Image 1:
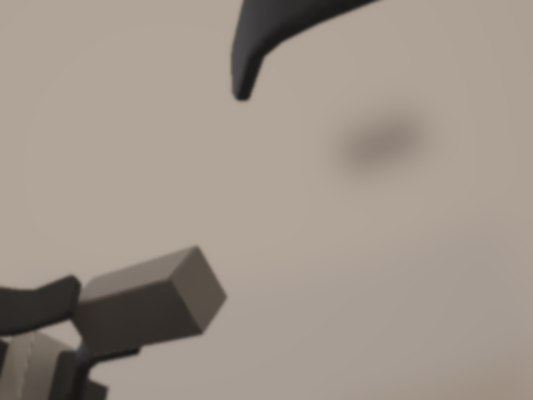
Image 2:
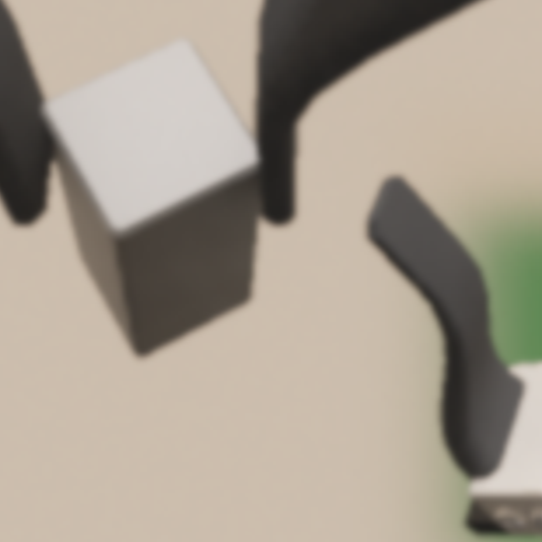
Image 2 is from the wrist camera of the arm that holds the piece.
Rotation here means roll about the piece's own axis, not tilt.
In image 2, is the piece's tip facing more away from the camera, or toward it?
Away

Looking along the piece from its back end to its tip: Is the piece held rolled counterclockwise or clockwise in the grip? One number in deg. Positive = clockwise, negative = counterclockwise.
-31.1

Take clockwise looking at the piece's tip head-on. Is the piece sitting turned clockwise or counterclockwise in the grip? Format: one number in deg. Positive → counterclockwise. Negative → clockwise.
-31.1

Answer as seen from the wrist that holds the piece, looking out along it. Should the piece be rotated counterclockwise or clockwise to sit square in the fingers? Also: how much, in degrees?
Clockwise, 31.1 deg
